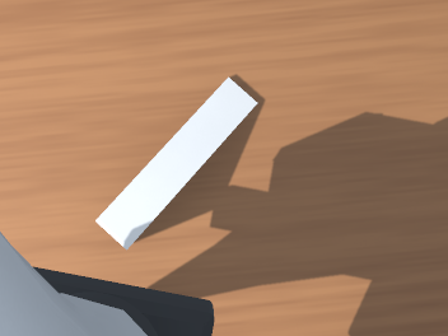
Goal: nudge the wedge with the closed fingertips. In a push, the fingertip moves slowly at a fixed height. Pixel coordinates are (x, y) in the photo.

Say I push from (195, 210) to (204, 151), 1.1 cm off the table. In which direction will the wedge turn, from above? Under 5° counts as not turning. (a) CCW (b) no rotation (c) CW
a
